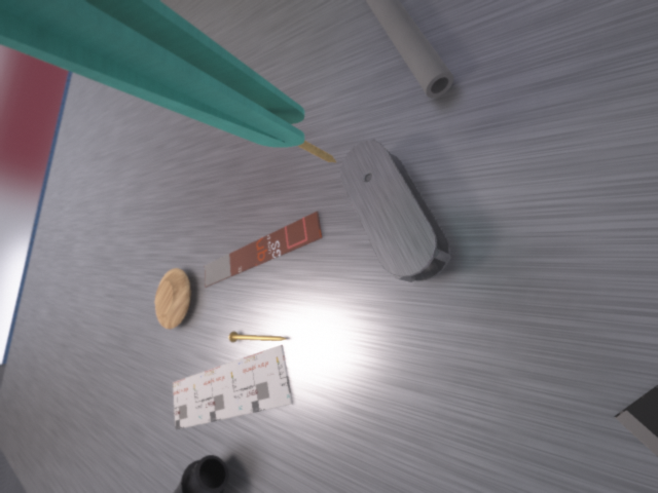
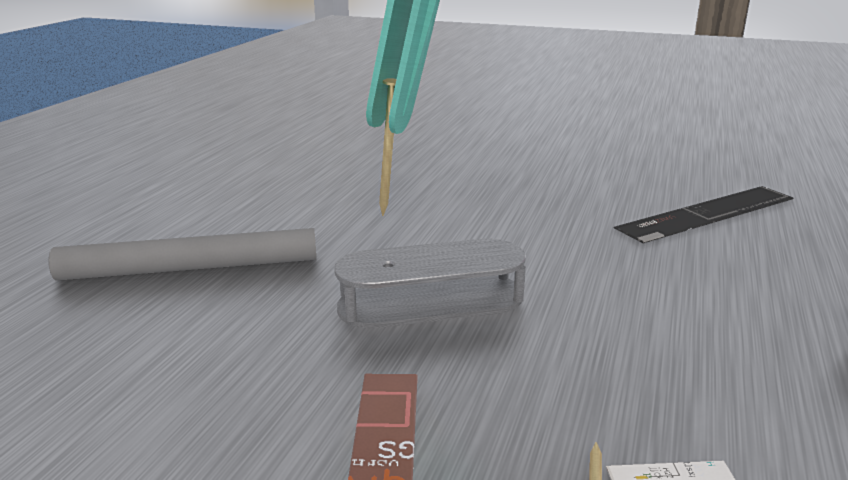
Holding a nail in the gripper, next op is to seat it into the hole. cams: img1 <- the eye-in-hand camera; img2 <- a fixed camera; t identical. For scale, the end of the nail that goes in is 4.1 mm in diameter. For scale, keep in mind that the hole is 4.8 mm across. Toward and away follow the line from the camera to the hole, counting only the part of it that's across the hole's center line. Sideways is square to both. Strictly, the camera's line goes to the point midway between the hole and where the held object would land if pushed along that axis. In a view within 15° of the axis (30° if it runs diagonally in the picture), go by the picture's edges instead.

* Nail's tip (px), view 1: (336,162)
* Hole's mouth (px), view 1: (367,177)
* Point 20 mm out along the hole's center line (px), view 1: (348,165)
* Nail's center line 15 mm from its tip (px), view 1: (320,153)
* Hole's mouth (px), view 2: (388,264)
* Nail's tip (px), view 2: (382,215)
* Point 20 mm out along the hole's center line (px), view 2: (387,225)
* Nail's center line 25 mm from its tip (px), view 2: (386,162)
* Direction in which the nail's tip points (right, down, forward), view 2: [-0.09, 0.91, 0.40]
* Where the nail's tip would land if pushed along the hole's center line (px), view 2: (384,268)
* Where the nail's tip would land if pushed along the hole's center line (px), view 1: (361,177)
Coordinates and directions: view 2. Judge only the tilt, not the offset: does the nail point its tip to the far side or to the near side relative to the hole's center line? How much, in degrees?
1° to the near side
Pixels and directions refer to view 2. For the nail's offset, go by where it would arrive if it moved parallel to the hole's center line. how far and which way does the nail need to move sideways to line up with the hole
1.9 mm right
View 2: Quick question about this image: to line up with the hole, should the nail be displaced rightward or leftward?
It should be displaced rightward.
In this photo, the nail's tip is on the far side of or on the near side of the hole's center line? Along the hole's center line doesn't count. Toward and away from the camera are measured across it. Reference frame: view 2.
Near side
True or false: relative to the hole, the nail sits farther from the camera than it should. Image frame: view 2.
False
